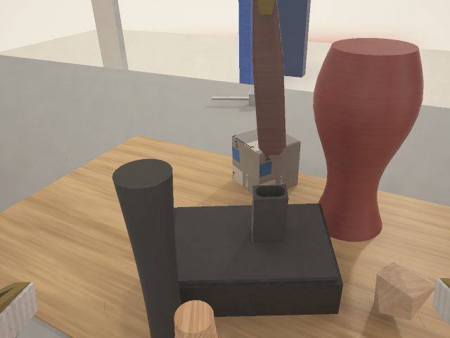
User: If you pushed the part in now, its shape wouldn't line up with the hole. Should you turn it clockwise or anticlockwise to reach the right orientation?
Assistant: Turn it anticlockwise.
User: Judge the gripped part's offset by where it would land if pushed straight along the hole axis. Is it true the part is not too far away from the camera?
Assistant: No
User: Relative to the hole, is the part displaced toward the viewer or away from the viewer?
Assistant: Away from the viewer
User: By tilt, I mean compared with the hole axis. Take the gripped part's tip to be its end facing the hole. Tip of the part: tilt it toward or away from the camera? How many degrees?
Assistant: Away, 10°
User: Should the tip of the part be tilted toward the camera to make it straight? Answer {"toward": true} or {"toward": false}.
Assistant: {"toward": false}
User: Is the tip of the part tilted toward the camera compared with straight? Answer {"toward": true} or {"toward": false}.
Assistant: {"toward": true}
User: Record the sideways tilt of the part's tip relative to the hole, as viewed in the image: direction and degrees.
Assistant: Right, 6°
